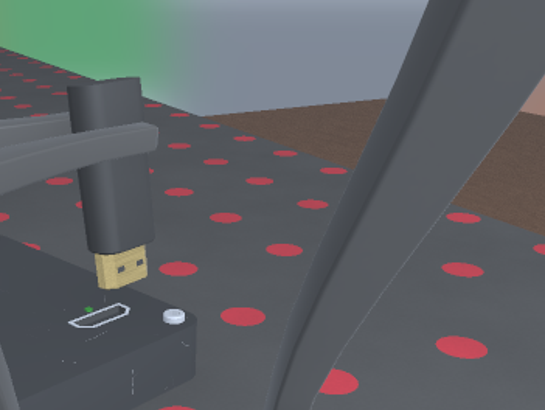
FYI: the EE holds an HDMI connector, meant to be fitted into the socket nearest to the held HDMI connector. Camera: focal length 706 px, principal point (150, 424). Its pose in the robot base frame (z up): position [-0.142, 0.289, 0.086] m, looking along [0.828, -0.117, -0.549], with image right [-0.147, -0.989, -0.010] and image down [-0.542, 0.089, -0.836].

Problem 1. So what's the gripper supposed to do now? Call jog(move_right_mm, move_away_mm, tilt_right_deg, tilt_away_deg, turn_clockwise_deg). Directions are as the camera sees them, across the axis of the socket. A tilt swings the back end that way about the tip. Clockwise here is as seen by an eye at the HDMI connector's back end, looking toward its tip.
jog(-6.2, -8.3, 4, -4, 1)
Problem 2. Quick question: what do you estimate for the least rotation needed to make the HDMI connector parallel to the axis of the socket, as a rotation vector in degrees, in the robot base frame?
[4, -4, 0]
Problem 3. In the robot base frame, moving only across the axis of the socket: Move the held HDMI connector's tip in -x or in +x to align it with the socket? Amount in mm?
-x, 7.8 mm
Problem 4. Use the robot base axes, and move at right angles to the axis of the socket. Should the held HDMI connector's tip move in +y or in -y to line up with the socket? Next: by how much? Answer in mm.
+y, 6.9 mm
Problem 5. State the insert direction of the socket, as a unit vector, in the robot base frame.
[0.00, 0.00, -1.00]
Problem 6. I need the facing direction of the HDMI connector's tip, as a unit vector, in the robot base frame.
[-0.08, -0.07, -0.99]
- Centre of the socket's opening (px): (102, 316)
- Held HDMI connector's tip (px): (126, 281)
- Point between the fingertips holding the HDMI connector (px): (130, 128)
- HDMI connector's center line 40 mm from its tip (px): (106, 104)
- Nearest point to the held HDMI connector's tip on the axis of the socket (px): (101, 295)
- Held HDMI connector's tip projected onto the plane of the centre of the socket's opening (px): (126, 301)
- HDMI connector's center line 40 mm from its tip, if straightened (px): (120, 105)
